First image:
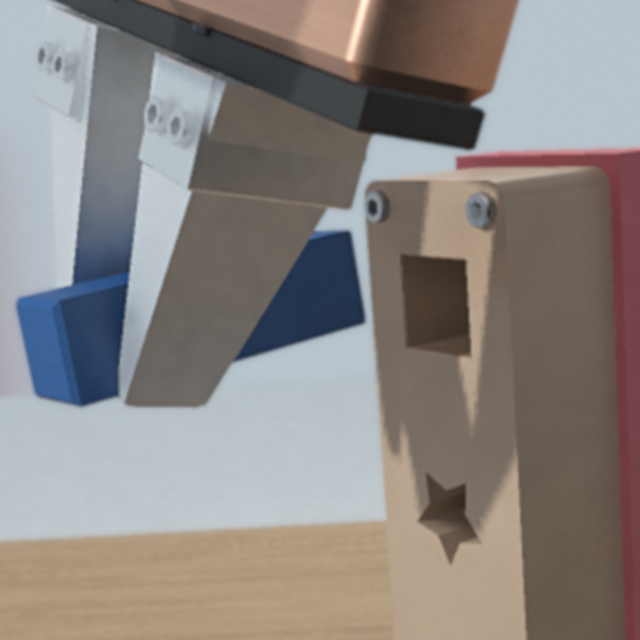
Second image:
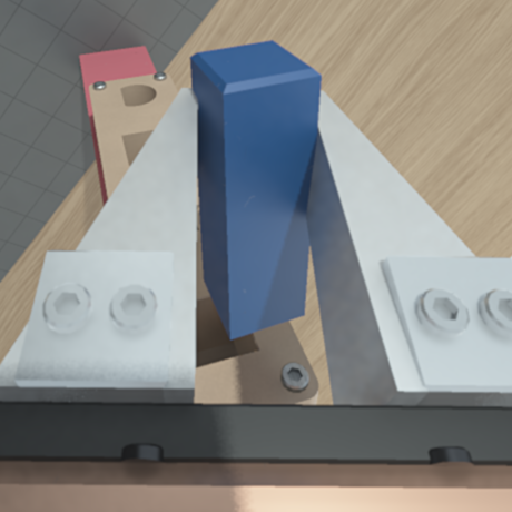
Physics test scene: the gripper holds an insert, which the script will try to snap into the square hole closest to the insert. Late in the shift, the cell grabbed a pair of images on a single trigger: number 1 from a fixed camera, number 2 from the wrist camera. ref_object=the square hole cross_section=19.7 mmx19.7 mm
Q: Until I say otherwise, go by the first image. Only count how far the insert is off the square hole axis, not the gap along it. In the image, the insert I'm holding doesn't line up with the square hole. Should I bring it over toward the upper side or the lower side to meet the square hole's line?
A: lower

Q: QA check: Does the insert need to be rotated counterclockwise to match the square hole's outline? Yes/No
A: No

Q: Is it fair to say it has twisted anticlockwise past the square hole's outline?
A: Yes

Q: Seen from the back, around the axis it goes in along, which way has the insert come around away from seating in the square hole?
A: Counterclockwise

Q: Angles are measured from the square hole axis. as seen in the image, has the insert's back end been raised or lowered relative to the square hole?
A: it's been lowered.

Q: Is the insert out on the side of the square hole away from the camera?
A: Yes

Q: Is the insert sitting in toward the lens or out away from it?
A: out

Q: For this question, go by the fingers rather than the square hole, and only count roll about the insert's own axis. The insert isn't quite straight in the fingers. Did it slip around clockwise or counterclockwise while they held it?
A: It slipped around counterclockwise, 18 degrees.
